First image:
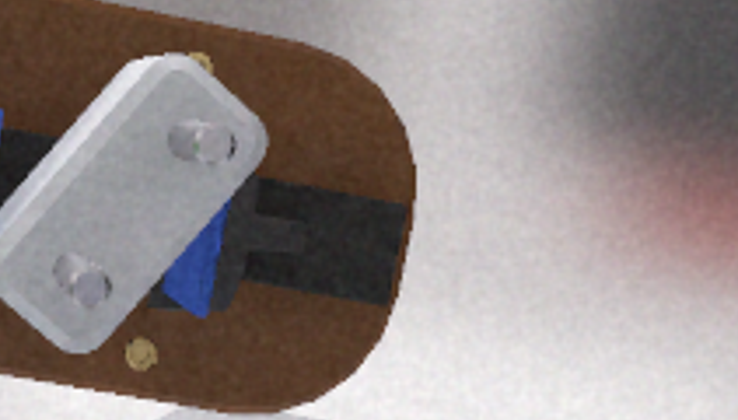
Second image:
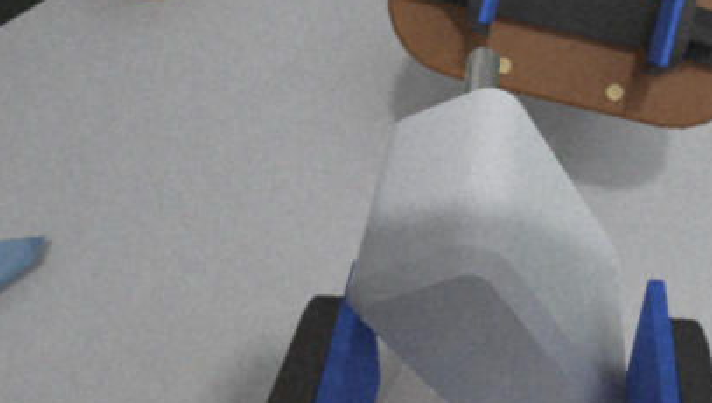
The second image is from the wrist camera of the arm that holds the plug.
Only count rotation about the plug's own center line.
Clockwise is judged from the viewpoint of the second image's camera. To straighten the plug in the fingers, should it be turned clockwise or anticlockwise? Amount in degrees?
30.5 degrees clockwise

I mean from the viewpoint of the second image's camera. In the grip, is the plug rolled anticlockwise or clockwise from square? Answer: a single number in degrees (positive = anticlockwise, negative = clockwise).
30.5

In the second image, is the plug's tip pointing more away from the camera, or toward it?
away
